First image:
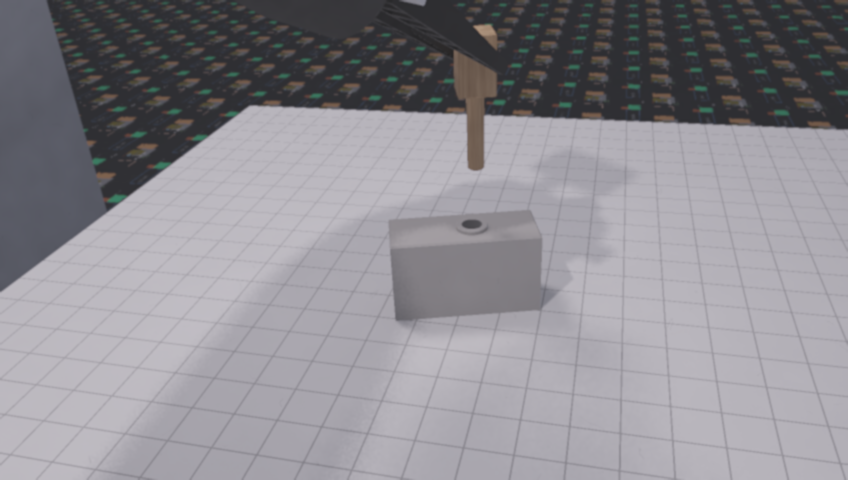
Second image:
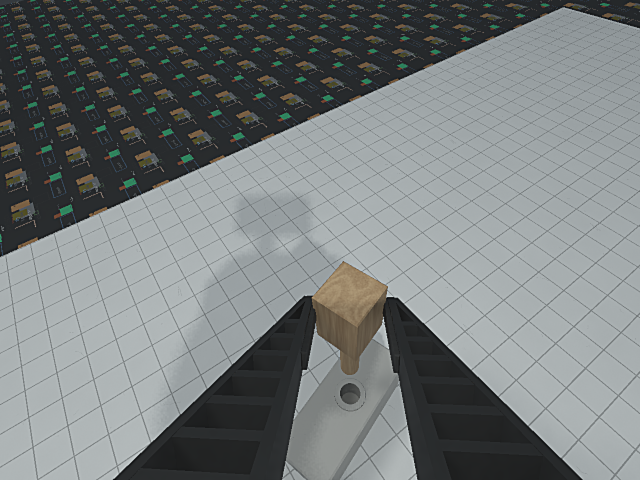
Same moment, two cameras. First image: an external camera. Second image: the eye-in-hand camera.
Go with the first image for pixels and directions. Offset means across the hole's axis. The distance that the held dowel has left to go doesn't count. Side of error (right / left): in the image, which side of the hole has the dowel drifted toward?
Right
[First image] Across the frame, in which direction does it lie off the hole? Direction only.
right
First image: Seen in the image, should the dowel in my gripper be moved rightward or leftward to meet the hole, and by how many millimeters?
Leftward, 3 mm
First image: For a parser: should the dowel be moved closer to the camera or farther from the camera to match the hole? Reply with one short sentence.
It should be moved closer to the camera.
